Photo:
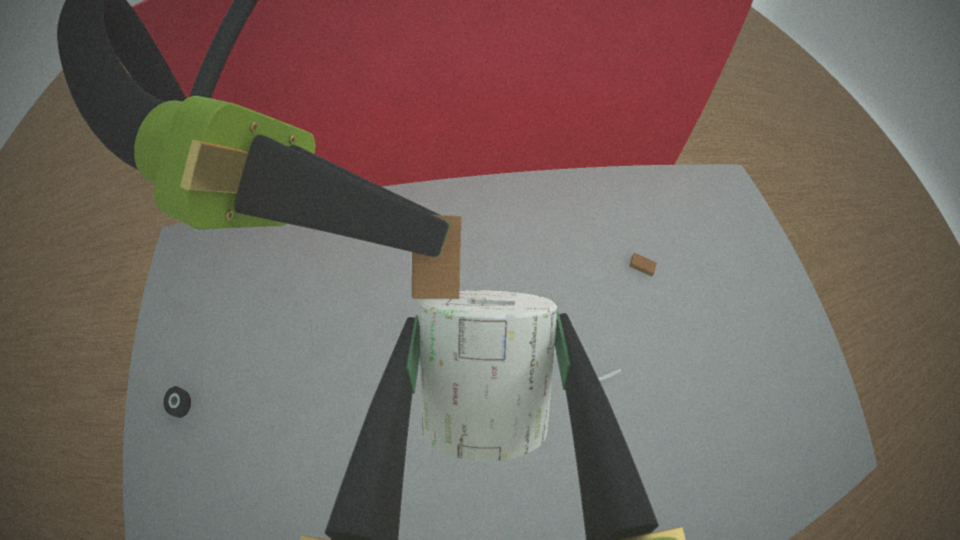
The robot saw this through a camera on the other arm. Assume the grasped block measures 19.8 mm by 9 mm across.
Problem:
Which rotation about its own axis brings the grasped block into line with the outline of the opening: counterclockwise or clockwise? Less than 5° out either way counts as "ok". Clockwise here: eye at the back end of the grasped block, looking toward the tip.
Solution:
Clockwise

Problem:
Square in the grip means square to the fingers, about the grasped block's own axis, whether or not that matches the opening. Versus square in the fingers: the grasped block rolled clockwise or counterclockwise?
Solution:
Counterclockwise

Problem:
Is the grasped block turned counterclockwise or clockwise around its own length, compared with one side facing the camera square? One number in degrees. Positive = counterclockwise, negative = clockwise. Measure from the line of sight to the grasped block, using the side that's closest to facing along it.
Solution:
7.7

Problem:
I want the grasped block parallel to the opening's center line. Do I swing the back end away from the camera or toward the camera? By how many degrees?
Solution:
Toward, 1.6°

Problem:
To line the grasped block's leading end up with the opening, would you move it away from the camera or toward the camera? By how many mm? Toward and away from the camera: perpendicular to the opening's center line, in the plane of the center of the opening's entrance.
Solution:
Toward, 6.4 mm
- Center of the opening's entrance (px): (489, 302)
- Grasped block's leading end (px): (435, 297)
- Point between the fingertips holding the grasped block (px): (448, 239)
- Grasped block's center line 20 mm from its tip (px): (436, 250)
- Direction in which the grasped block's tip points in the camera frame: [-0.03, 1.00, 0.07]

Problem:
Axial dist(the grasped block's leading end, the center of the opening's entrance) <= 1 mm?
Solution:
Yes
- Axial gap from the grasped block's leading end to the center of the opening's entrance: 0.4 mm
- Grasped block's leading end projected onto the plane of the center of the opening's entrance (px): (435, 298)
